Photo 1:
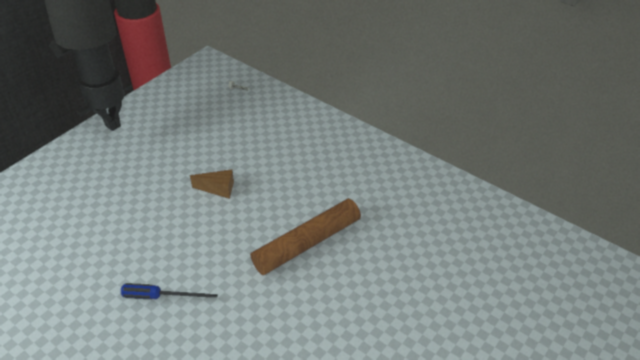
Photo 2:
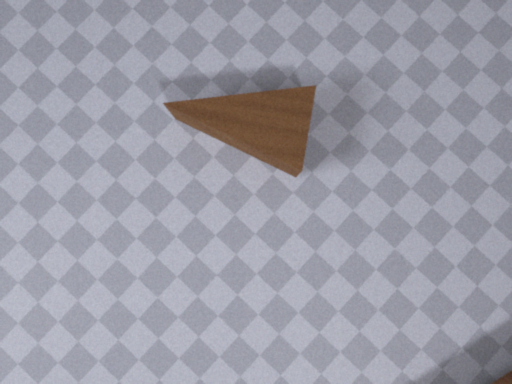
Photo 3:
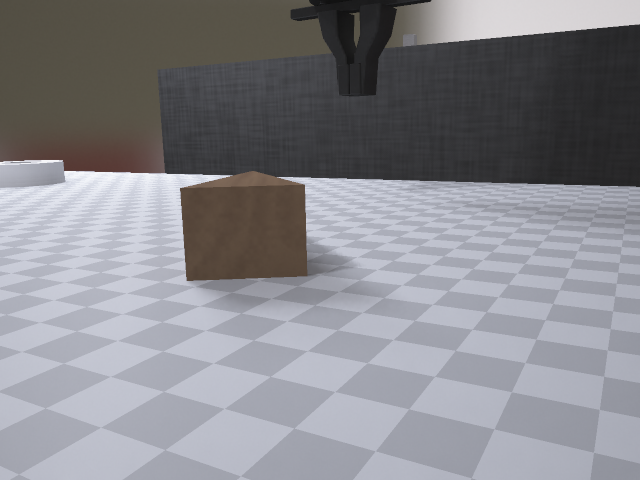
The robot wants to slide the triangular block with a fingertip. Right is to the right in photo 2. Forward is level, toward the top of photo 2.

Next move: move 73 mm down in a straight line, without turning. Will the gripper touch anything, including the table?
Yes
